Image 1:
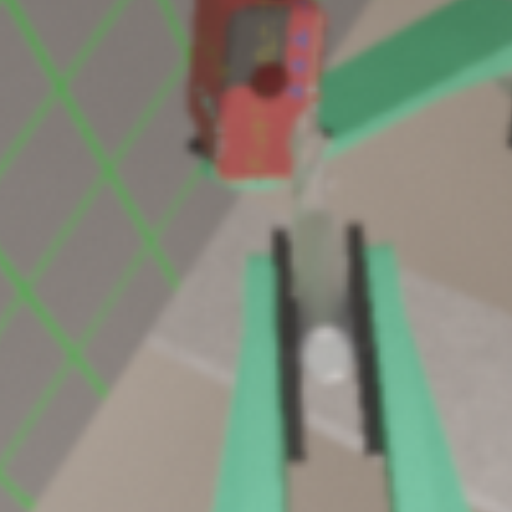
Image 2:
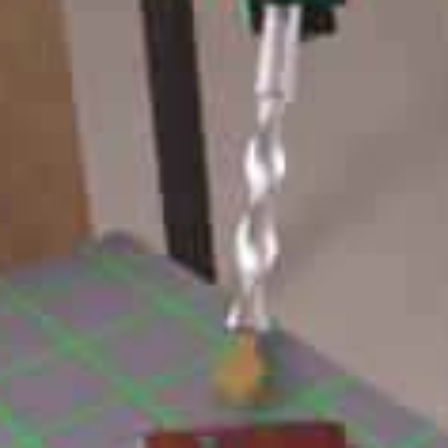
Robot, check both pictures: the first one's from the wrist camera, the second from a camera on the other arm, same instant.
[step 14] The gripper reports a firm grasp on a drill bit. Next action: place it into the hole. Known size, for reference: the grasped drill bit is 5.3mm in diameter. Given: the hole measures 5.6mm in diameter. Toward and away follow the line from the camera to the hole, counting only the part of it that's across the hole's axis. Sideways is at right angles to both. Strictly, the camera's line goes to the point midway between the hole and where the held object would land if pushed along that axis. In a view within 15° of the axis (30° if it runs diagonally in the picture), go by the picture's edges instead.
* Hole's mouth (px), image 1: (269, 80)
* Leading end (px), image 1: (309, 128)
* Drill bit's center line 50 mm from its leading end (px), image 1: (322, 289)
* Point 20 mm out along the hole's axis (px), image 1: (310, 150)
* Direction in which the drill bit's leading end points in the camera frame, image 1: [-0.03, -0.36, 0.93]
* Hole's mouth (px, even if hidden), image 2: (260, 427)
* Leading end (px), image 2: (248, 330)
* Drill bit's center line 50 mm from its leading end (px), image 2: (281, 29)
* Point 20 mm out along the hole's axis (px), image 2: (253, 275)
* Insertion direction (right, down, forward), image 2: [0.05, 0.99, -0.11]
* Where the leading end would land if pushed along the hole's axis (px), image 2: (253, 426)
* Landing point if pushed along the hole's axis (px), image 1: (284, 86)

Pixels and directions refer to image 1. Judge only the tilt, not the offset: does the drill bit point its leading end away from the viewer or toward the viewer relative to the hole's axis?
Away

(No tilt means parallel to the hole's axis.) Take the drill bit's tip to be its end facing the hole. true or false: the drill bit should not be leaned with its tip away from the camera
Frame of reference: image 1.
true

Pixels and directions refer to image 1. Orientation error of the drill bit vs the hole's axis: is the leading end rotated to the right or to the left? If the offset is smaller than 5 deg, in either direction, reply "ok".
Right

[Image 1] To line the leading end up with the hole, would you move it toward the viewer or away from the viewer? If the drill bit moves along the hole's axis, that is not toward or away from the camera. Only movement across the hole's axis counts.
Toward

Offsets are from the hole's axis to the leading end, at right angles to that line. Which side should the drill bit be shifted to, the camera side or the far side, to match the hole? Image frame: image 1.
The camera side, 2.0 mm.

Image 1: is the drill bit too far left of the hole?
no

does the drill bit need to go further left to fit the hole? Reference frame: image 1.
yes
